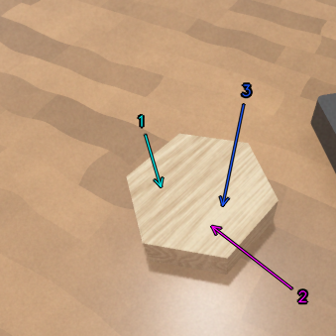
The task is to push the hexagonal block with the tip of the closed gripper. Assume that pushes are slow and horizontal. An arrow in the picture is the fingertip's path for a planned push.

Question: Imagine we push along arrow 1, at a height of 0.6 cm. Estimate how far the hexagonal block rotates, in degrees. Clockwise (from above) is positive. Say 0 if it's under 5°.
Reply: -10
